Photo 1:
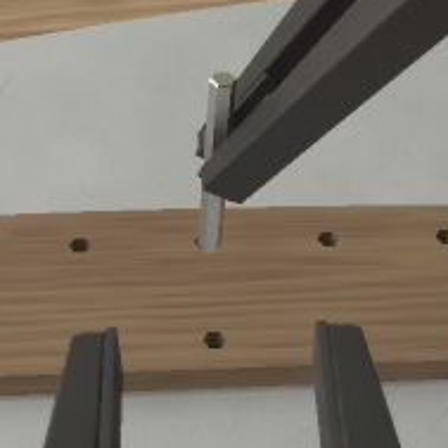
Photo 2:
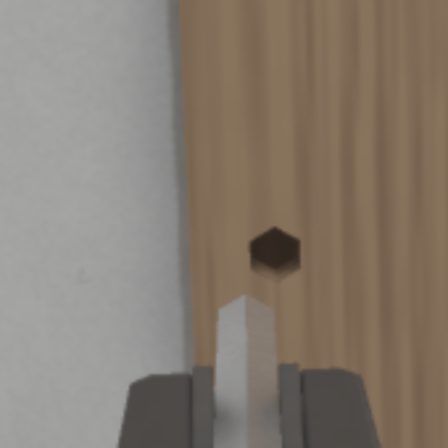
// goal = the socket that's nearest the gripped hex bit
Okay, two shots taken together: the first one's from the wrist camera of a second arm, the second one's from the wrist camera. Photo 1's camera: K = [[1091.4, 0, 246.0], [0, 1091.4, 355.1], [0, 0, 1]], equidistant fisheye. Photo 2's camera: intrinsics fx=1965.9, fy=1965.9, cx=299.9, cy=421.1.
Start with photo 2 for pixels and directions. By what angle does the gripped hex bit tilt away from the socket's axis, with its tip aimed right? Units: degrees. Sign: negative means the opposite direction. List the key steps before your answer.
Tip at [246, 323]
20 mm back along its center line: [247, 411]
If it were straight, that would be at [249, 409]
The difference has a component of 2.2 px left
At about 16.8 px/mm, that's 2.2 / 16.8 = 0.1 mm
Its back end leans asin(0.1 / 20) = 0° that way
Answer: 0
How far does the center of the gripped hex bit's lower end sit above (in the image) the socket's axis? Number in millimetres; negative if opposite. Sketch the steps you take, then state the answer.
Tip at [246, 323], socket at [275, 255]
Gap along the axis ≈ 33.4 mm
Pushed straight in, it lands at [242, 223]
Its miss has a component of 32.1 px up in the image
Scale that way ≈ 11.45 px/mm
Offset = 32.1 / 11.45 = 2.8 mm
Answer: 2.8
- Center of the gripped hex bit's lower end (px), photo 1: [209, 245]
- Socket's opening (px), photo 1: [214, 339]
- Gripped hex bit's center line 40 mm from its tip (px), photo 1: [223, 80]
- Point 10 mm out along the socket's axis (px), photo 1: [217, 310]
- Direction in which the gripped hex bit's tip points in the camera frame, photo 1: [-0.08, 0.57, 0.82]
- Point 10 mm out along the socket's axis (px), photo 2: [278, 282]
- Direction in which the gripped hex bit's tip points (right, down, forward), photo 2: [-0.03, -0.31, 0.95]
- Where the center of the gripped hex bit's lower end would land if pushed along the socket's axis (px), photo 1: [202, 350]
